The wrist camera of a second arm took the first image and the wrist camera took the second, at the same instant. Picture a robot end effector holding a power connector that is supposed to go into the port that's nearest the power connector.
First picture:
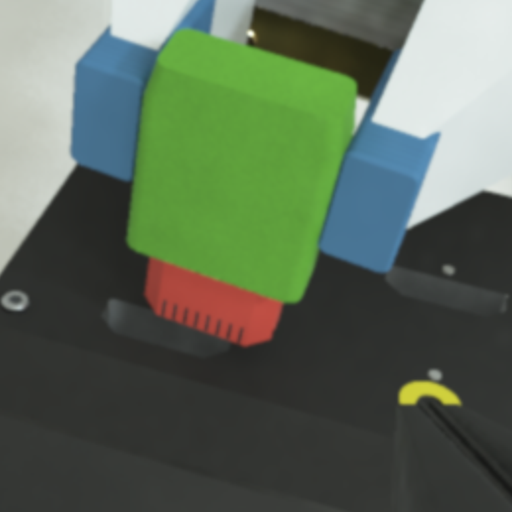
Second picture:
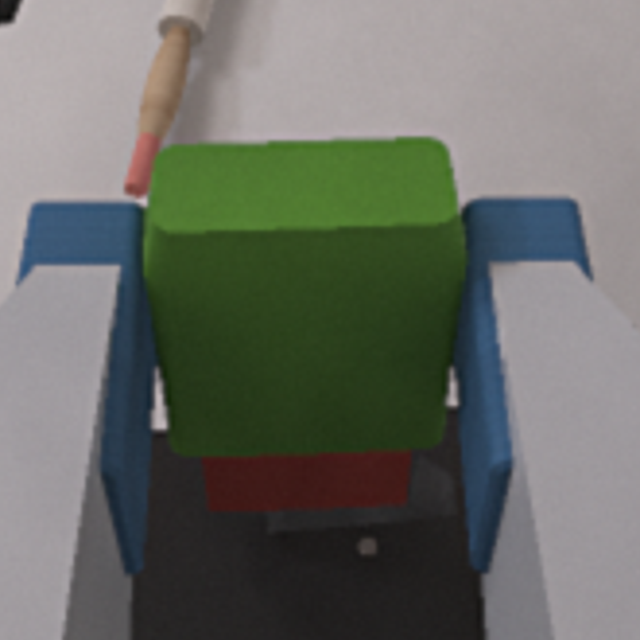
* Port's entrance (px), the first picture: x=165, y=330
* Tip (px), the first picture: x=208, y=314
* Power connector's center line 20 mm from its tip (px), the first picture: x=226, y=222
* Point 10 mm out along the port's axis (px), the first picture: x=172, y=281
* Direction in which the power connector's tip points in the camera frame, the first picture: [-0.10, 0.69, 0.72]
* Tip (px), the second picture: x=306, y=480
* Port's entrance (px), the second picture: x=359, y=491
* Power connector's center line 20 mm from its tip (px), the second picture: x=305, y=372
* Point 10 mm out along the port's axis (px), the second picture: x=367, y=454
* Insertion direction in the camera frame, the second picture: [-0.05, 0.65, 0.76]
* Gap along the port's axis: 0.0053 m
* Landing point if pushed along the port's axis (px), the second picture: x=304, y=498
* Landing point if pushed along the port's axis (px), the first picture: x=203, y=339

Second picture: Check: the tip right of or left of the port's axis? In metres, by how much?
0.0060 m left

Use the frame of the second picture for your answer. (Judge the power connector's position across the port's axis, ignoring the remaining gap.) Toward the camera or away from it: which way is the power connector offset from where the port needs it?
Toward

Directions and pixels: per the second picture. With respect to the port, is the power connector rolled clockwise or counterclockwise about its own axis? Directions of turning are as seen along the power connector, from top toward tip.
Clockwise

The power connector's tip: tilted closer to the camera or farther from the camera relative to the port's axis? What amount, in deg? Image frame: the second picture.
7° closer

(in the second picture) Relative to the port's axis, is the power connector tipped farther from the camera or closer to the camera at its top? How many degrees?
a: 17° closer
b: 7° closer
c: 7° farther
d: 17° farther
c
